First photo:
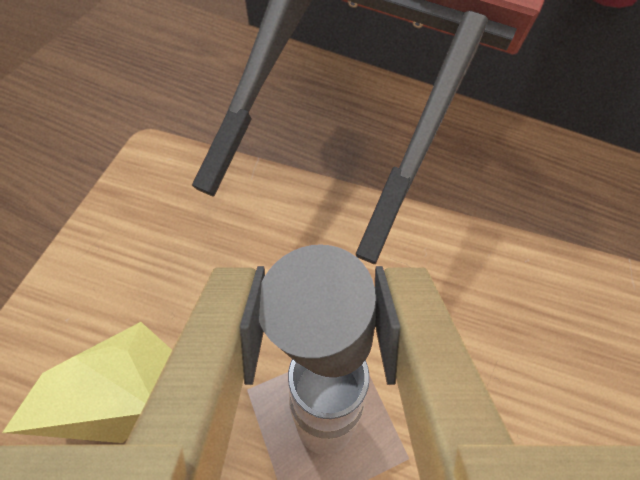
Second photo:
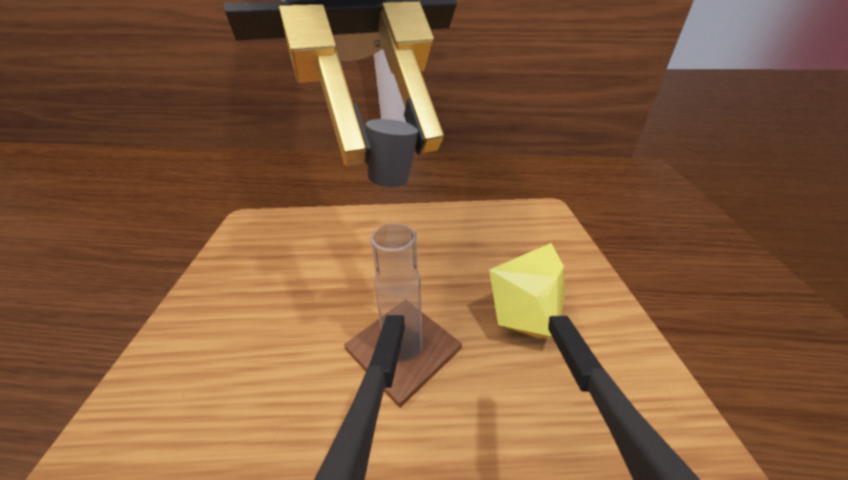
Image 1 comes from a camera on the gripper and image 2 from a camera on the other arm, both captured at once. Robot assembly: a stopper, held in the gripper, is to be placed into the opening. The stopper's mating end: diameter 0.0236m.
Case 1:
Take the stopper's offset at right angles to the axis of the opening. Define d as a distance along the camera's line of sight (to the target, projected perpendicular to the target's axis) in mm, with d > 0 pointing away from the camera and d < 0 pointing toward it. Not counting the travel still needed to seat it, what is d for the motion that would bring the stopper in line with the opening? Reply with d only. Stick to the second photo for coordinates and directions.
0.9
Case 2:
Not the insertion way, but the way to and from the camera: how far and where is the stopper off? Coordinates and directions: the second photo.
0.9 mm too close to the camera
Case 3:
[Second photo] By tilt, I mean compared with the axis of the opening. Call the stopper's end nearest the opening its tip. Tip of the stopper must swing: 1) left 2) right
2
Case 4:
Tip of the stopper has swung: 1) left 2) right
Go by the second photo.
1
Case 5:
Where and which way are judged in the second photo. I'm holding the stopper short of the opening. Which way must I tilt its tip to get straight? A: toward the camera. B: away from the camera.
B
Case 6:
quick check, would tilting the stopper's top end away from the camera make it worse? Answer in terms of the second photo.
yes
